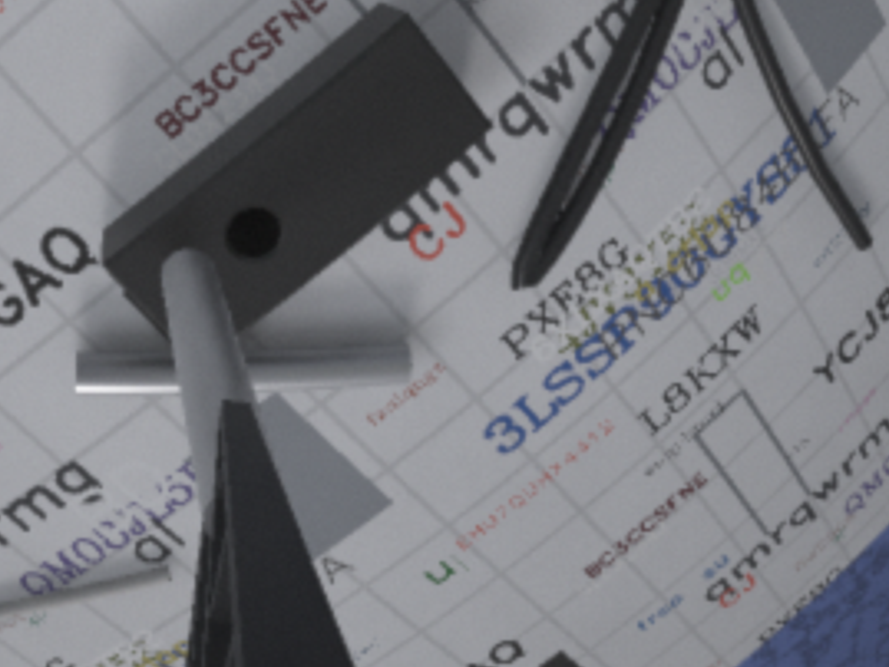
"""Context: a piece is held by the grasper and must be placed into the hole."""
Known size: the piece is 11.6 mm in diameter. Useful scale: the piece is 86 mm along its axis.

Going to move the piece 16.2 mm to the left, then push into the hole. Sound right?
No. That move goes the wrong way. Shift the piece 16.2 mm to the right. Then slide it straight in.

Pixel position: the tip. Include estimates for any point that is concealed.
[188, 274]

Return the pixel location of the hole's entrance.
[255, 234]

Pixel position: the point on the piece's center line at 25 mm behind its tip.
[200, 323]

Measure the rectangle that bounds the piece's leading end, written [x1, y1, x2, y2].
[161, 249, 215, 299]

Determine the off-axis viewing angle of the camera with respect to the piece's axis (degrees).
23°

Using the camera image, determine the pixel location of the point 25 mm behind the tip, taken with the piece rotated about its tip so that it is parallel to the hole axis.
[197, 324]

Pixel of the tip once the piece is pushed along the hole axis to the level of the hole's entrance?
[184, 252]
